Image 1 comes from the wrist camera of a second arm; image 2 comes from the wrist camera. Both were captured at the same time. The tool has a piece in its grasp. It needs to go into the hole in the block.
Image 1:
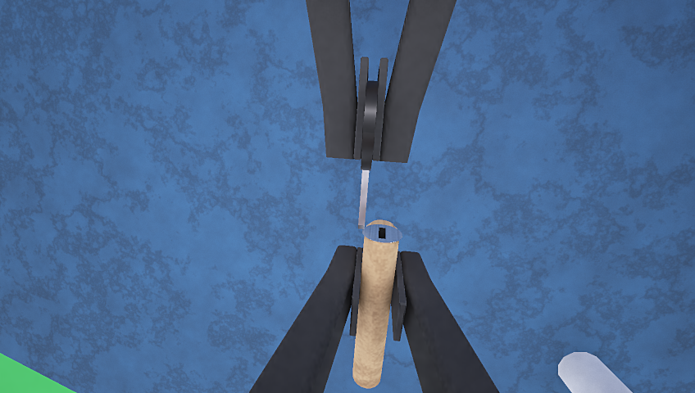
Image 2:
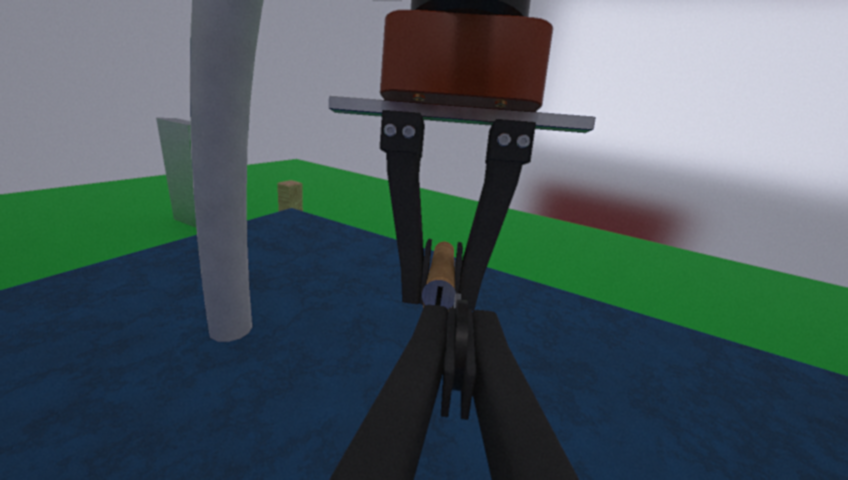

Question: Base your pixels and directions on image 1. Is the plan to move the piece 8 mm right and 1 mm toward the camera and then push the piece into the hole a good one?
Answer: Not yet. Roll the piece 3.0° clockwise, as seen from its tail end. Then make that move, and push it straight in.
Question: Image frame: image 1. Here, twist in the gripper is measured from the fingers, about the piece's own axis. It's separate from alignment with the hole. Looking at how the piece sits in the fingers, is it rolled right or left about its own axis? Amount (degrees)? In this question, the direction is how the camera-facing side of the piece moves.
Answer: 0.0°
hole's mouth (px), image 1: (382, 233)
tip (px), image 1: (361, 227)
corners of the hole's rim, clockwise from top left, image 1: (379, 227), (385, 228), (385, 239), (378, 238)
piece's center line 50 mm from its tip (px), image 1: (372, 81)
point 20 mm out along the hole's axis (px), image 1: (387, 180)
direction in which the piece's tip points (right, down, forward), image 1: [-0.05, 0.93, 0.35]
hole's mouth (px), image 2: (439, 296)
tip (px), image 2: (457, 300)
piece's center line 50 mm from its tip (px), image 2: (459, 368)
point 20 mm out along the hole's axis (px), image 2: (436, 316)
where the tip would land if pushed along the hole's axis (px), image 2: (456, 299)
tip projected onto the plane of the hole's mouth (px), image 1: (361, 230)
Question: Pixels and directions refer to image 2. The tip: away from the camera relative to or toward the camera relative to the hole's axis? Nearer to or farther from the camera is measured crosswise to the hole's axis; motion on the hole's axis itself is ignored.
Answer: away
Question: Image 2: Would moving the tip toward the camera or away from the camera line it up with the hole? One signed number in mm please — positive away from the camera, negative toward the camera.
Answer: -1
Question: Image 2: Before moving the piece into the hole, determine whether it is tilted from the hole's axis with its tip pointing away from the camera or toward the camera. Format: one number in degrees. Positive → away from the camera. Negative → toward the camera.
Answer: 1.0
